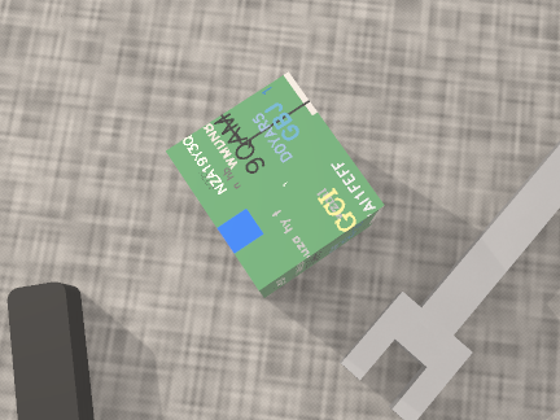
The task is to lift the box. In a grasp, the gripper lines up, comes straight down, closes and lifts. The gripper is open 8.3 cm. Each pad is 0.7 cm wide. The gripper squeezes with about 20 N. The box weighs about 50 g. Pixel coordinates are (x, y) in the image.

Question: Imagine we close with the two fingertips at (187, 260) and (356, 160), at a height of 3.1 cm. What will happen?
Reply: It's held firmly, and lifts cleanly.
